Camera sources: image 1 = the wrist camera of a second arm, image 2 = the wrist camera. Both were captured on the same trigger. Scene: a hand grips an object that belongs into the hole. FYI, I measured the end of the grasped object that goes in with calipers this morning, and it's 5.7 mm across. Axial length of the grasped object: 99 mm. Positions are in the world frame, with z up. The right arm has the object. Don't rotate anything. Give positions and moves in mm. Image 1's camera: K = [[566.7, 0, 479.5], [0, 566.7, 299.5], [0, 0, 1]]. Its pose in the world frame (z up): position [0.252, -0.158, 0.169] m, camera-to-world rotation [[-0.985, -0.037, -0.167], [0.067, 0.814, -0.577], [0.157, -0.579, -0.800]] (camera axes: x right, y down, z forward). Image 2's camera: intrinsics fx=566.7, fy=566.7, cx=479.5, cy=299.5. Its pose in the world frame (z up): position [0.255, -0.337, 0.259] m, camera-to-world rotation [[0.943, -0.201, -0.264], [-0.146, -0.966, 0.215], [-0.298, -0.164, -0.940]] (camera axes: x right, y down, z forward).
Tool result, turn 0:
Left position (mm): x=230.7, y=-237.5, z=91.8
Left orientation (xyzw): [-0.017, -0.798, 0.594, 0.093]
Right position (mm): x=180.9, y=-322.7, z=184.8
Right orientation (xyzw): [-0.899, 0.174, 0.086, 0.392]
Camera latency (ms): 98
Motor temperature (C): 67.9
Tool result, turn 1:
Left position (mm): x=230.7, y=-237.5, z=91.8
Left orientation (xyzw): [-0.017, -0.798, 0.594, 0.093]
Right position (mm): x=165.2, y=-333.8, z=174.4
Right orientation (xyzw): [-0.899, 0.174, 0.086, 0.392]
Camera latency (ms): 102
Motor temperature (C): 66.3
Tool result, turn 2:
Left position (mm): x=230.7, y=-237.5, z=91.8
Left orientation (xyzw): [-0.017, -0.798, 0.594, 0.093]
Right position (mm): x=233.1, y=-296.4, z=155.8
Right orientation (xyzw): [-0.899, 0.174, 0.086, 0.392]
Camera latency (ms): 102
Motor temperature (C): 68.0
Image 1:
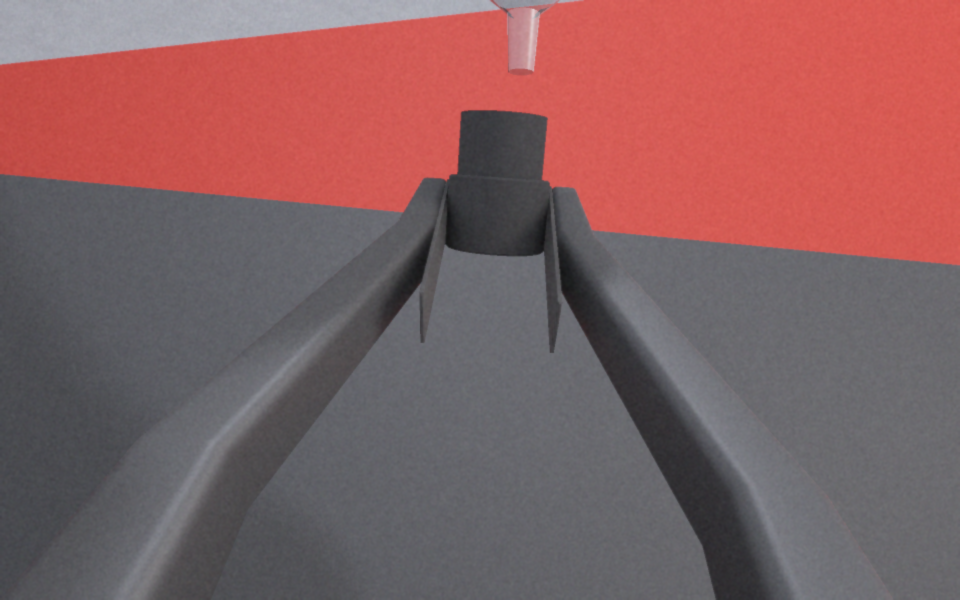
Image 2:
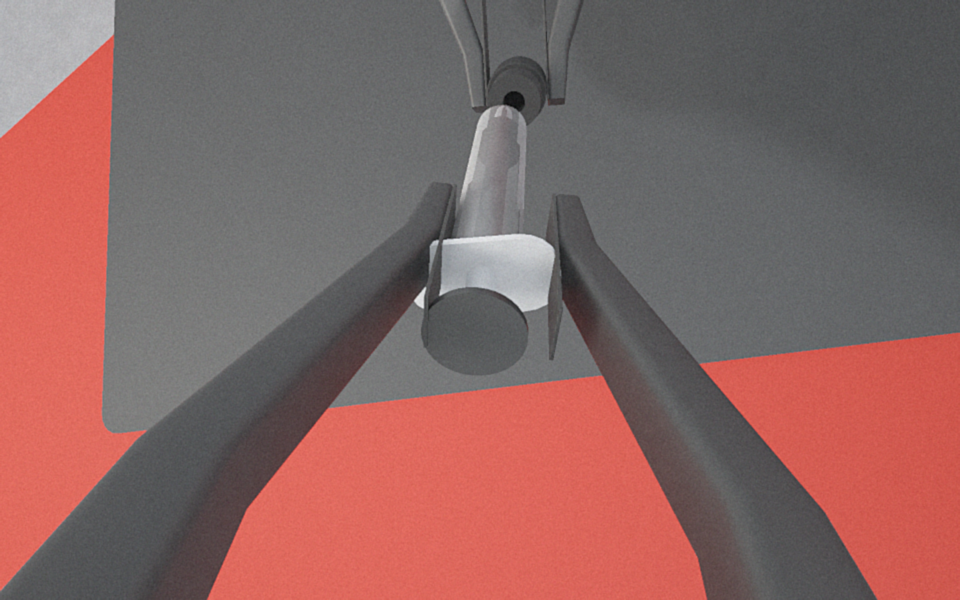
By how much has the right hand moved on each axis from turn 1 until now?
x=67.9, y=37.4, z=-18.6

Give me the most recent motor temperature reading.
68.0 C
